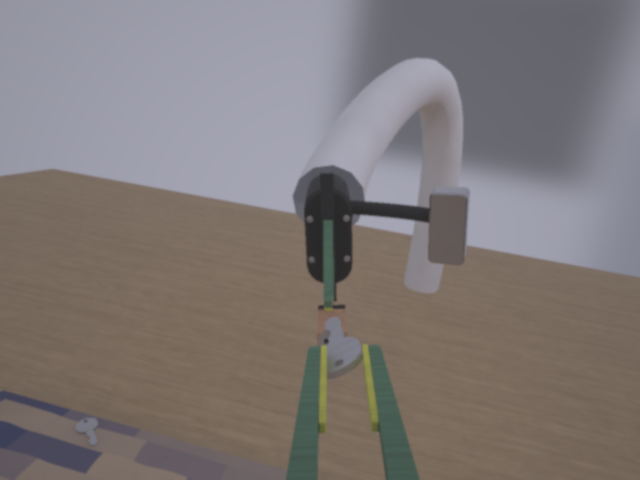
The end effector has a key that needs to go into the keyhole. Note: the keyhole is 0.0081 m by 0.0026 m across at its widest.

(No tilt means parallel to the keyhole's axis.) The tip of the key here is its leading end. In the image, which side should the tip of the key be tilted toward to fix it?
Right
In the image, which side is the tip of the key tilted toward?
Left
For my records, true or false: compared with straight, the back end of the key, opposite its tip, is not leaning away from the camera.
True
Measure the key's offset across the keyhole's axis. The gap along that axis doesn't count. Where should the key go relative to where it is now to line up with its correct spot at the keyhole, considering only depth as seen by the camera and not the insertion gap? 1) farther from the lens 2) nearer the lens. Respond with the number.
1
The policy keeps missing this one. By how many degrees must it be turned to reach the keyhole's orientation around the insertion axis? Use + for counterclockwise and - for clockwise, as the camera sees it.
-23°
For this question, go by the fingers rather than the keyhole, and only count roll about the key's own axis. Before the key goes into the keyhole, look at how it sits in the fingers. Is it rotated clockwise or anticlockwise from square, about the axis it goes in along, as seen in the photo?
It's rotated anticlockwise from square.
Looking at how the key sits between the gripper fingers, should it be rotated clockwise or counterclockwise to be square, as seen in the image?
Clockwise
